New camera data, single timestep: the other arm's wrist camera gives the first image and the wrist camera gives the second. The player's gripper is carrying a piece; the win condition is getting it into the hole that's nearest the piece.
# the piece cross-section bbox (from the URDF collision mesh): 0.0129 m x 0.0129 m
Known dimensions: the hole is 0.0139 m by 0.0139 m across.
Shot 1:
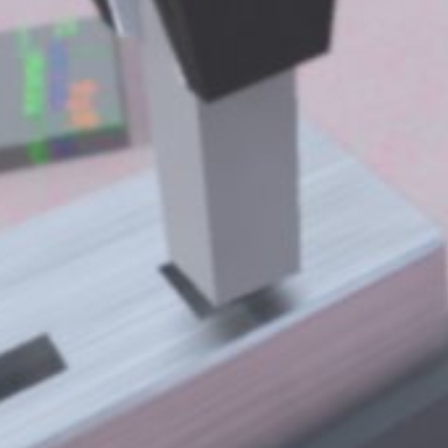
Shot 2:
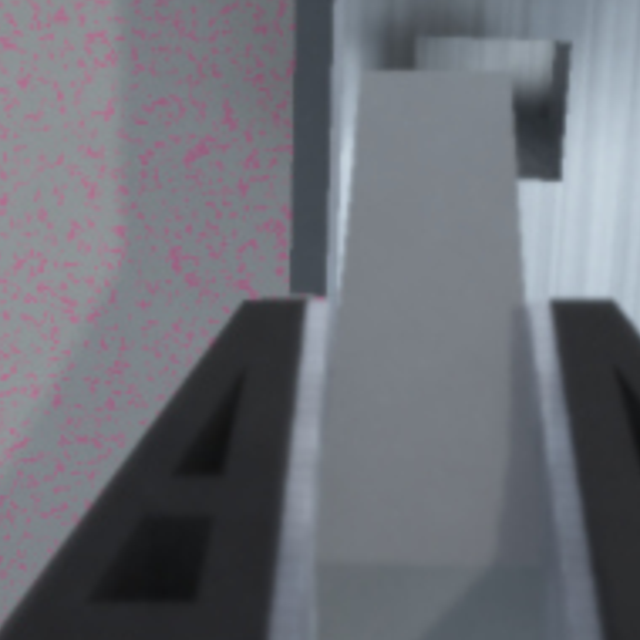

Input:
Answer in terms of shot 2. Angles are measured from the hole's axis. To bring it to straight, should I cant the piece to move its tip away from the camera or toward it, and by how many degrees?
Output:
Tip away from the camera, 7°

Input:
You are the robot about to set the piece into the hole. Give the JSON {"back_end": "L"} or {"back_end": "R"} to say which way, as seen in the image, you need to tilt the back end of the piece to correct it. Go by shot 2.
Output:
{"back_end": "R"}

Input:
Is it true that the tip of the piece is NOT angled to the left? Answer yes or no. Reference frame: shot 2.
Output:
yes

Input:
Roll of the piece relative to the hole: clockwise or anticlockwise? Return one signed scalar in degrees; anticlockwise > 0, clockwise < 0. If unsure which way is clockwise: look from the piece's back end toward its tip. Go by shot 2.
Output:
3

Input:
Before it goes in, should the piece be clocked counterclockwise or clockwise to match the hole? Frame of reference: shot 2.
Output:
clockwise

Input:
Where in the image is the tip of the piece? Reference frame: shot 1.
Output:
(234, 264)

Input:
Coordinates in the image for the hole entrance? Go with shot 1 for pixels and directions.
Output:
(222, 271)

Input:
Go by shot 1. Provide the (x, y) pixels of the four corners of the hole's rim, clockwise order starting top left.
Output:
(156, 267), (242, 228), (289, 276), (199, 320)

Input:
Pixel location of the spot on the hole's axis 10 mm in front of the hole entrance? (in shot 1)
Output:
(207, 216)

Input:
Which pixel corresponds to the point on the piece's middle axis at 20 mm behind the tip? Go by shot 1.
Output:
(224, 134)

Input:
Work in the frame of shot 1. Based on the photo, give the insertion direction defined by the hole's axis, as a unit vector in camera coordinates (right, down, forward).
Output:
[0.04, 0.73, 0.68]

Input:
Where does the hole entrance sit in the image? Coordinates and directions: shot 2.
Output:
(490, 109)

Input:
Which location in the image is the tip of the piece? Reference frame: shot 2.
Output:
(435, 133)

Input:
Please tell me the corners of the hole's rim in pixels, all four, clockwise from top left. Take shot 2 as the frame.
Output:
(416, 35), (572, 41), (561, 181), (410, 175)

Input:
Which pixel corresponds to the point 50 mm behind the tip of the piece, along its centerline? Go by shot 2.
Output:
(429, 612)

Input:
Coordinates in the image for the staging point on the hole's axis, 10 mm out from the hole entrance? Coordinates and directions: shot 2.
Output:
(495, 160)

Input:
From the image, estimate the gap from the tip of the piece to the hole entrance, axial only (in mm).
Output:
4.7 mm

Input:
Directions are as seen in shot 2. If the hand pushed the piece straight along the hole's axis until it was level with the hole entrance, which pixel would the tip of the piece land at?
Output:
(434, 110)

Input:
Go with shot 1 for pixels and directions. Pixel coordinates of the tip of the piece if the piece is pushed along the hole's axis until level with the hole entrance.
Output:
(241, 289)

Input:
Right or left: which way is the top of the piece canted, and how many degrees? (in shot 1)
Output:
Right, 8 degrees
